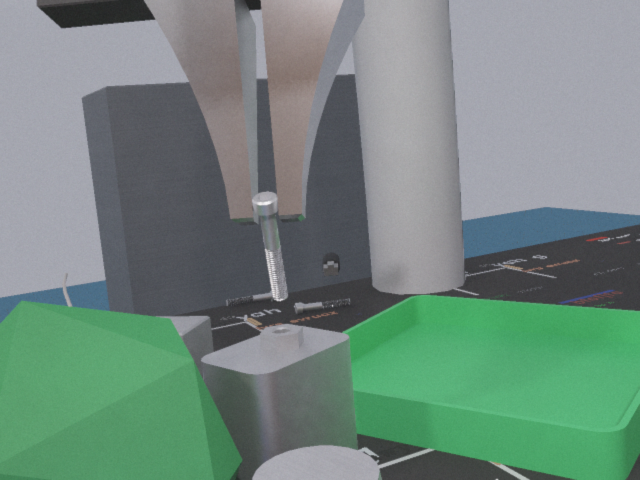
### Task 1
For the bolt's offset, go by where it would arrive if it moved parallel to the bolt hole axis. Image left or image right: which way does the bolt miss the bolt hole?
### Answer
Image right

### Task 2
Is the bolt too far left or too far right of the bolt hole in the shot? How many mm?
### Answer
Right, 0.7 mm

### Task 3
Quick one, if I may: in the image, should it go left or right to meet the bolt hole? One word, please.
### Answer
left

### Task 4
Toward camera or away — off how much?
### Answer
3.6 mm away from the camera.

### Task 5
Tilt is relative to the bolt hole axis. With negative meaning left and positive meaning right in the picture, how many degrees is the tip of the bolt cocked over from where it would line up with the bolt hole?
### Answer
3°

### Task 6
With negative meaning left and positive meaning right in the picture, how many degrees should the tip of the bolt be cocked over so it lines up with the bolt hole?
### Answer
-3°

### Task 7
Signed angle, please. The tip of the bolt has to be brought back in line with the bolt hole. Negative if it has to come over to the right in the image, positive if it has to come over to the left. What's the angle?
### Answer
3°

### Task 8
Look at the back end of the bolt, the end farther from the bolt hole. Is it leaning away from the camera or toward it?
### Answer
Toward it

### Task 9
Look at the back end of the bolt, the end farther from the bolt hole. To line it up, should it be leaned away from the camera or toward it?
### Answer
Away

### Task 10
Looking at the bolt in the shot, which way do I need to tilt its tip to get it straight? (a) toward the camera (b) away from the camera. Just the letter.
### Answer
a
